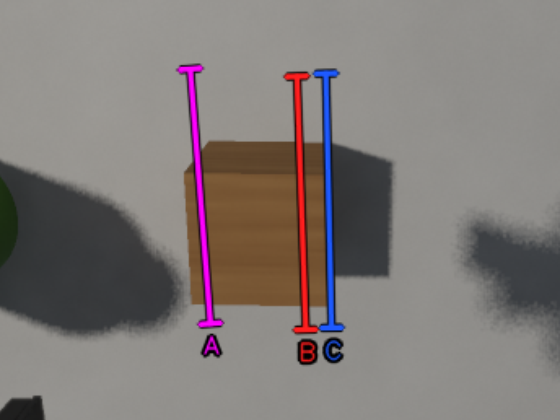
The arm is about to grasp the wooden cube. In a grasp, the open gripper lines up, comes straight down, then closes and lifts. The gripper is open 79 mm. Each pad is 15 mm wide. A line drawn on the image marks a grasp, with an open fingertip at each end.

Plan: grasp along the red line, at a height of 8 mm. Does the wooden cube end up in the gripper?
Yes
